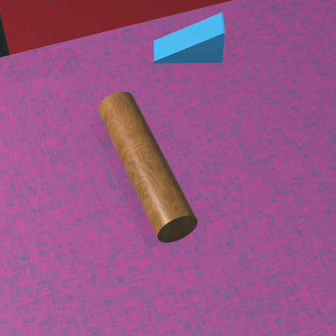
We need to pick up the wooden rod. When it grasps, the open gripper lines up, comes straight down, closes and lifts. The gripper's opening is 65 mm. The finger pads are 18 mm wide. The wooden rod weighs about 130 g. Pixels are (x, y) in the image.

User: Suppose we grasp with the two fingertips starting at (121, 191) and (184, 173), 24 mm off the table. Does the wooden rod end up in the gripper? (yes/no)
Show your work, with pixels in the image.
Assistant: Way in: clear.
The fingers overlap it by 17 mm from their tips.
Width at the pads: 39 mm
Once gripped, the pads press on it about 10° from head-on.
Weight: about 130 g
Center of mass: (144, 163), 27 mm horizontally from the middle of where it's gripped
The pads can hold that.
Answer: yes
